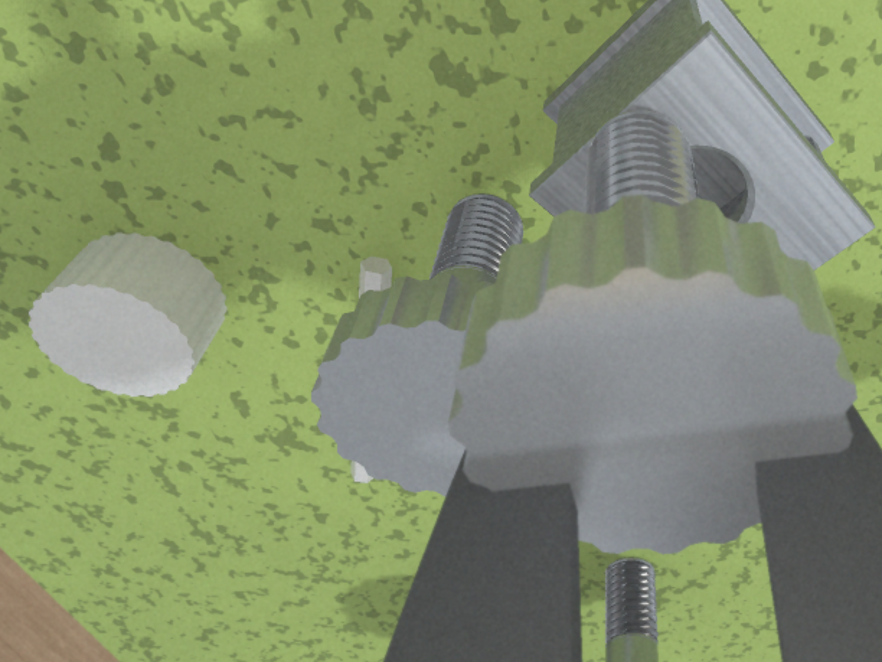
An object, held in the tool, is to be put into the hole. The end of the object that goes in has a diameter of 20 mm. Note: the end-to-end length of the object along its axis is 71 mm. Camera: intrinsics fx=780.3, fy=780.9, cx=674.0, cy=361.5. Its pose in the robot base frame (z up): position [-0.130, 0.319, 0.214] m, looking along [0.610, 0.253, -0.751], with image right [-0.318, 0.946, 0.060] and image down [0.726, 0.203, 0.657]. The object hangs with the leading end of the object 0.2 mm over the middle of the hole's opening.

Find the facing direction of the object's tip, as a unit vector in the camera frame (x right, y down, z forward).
[-0.06, -0.66, 0.75]
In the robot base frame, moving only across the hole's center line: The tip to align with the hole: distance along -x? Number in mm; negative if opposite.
-6
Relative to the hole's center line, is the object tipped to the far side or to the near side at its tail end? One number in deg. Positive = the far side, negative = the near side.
0
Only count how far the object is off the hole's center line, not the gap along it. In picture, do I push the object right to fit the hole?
Yes
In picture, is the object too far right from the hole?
No
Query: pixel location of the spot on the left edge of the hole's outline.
[642, 207]
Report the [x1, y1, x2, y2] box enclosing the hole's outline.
[642, 152, 748, 246]
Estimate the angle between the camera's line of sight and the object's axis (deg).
27°
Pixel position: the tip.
[639, 158]
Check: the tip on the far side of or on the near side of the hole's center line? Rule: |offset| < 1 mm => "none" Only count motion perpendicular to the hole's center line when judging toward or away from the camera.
Near side
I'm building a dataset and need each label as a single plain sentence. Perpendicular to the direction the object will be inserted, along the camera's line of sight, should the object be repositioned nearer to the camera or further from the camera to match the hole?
It should be repositioned further from the camera.
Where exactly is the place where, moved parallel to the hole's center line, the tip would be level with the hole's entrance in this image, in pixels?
[639, 157]
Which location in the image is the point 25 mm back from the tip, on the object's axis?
[643, 228]
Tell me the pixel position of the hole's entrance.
[695, 201]
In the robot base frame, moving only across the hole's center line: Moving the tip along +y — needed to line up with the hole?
Yes
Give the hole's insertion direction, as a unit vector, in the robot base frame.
[0.00, 0.00, -1.00]
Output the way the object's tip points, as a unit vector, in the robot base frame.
[0.00, 0.00, -1.00]
